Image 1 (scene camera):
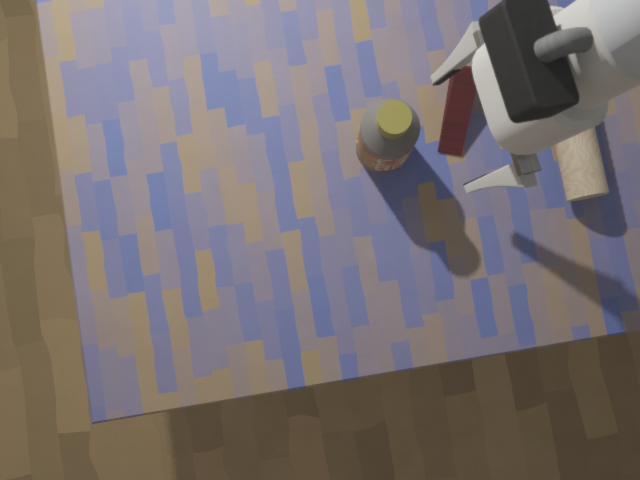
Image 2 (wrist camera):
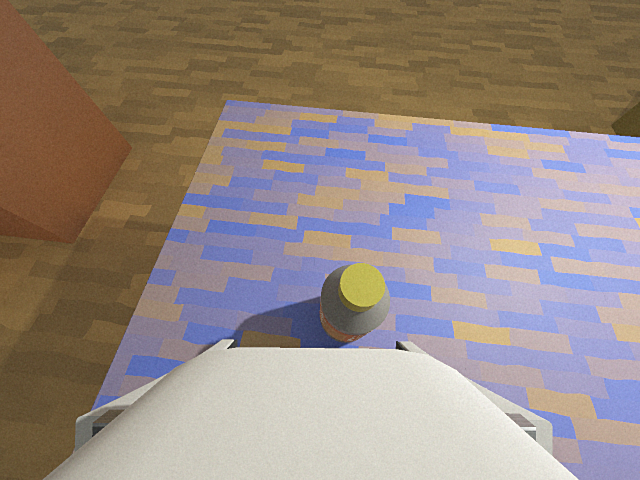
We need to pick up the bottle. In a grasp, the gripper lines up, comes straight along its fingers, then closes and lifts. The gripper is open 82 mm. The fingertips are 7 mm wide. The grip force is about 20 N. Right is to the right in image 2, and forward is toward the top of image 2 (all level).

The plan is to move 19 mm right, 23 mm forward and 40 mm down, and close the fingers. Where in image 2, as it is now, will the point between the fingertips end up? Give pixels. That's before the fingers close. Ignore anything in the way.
(344, 315)

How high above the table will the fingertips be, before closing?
80 mm

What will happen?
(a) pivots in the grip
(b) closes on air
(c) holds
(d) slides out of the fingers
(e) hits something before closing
d
